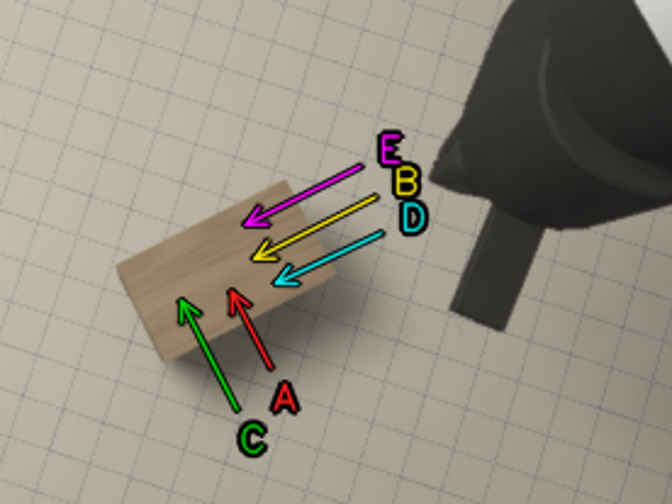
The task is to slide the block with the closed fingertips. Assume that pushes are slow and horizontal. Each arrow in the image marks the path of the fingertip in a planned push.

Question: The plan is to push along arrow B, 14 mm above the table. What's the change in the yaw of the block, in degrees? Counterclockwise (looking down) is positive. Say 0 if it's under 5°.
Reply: 0
